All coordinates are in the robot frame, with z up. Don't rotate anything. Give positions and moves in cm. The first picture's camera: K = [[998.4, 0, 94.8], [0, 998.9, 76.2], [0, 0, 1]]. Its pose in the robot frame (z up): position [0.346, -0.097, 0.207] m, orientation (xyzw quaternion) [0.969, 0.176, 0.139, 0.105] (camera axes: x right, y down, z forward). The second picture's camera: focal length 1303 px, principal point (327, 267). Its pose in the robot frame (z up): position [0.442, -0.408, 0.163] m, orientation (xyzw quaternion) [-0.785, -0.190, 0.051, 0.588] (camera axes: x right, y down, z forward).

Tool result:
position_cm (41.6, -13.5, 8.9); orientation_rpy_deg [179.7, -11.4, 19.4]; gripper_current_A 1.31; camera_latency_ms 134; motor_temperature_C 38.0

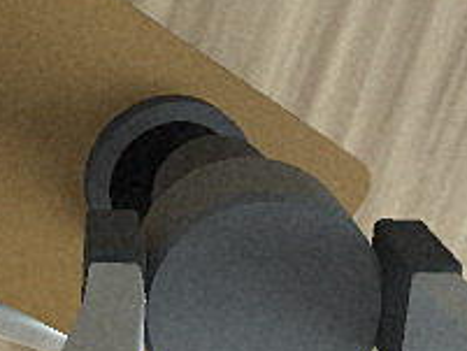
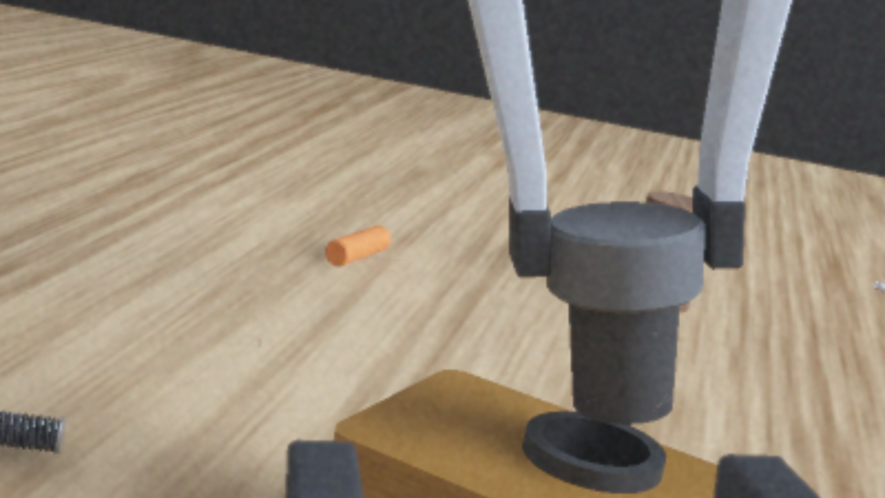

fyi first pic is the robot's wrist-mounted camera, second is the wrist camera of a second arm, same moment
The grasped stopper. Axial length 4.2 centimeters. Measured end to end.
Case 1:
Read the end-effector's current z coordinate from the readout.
8.9
